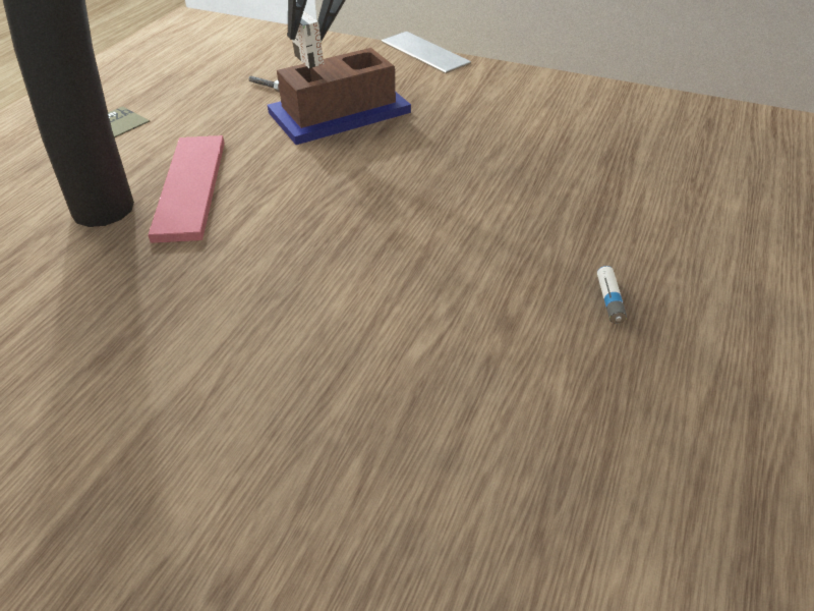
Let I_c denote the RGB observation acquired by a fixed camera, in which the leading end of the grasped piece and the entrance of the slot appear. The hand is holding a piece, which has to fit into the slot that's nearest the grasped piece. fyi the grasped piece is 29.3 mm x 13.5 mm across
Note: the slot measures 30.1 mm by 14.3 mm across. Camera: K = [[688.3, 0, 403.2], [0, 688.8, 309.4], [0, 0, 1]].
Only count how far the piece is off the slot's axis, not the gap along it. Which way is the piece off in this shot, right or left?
It's off to the right.
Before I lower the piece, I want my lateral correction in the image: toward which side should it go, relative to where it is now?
The left.
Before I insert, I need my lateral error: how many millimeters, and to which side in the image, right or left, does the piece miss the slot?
1 mm, right
